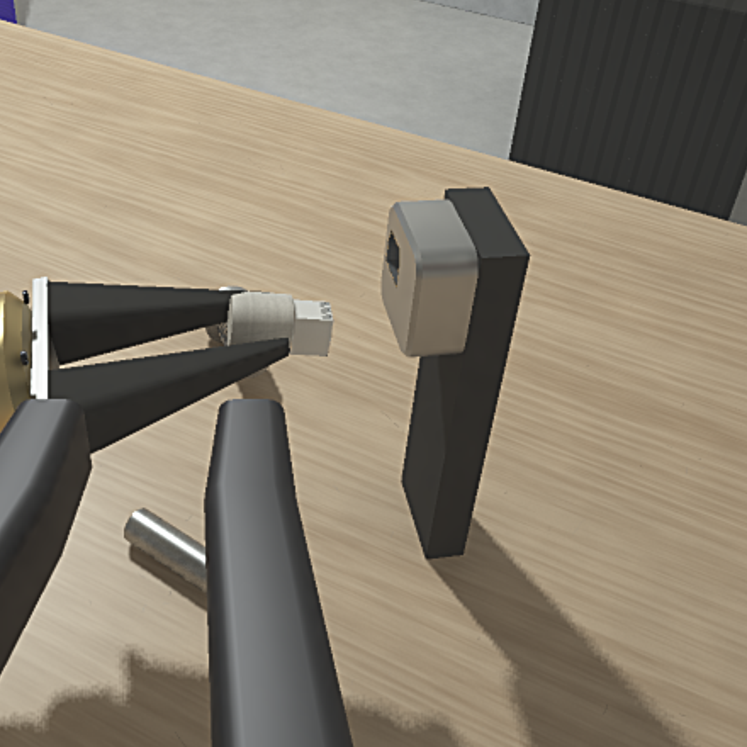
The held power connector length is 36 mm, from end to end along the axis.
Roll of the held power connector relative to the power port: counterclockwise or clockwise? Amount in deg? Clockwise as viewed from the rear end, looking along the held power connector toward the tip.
2° counterclockwise

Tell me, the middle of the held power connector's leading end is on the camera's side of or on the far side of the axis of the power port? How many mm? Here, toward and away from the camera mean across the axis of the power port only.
Hard to tell from this view: probably between 3.0 mm to the far side and 14.0 mm to the far side. I'd look again from closer, or from another side.

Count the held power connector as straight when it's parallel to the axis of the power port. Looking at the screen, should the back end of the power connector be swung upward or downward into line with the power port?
downward

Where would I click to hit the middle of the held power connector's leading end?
(328, 327)

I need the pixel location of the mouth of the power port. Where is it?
(393, 256)

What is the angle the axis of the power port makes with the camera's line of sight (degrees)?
76

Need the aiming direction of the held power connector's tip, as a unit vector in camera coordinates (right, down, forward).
[0.98, 0.08, 0.19]

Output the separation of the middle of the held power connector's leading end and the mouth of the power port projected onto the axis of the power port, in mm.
25.3

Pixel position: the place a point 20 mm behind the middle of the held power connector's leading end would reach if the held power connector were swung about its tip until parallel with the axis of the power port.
(274, 331)

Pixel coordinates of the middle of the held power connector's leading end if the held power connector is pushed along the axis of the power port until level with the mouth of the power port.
(394, 322)
